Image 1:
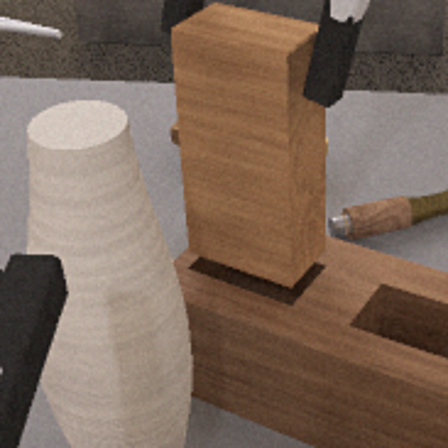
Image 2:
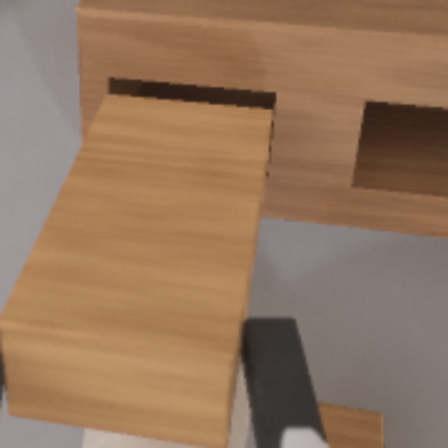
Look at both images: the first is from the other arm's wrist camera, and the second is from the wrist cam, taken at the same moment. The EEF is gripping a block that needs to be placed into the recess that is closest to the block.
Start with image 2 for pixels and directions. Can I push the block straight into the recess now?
Yes. It's lined up and straight, so guide it straight in.
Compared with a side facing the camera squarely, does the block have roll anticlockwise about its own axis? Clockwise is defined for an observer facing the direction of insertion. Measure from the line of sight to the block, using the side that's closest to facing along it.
yes
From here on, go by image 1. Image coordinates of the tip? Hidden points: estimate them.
(257, 252)
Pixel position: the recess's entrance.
(256, 267)
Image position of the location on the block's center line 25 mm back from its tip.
(253, 169)
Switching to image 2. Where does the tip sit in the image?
(187, 142)
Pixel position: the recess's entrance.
(189, 128)
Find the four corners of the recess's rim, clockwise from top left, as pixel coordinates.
(108, 77), (276, 92), (268, 178), (109, 161)
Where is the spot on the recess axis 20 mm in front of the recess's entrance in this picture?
(172, 186)
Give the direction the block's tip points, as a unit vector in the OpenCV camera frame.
[0.21, -0.56, 0.81]
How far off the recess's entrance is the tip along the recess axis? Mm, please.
4.9 mm
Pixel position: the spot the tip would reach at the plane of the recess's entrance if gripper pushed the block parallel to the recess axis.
(190, 129)
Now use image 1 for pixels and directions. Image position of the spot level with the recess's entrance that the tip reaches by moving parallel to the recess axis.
(257, 267)
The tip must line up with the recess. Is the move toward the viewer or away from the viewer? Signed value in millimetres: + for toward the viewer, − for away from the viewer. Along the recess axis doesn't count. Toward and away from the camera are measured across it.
-0.3
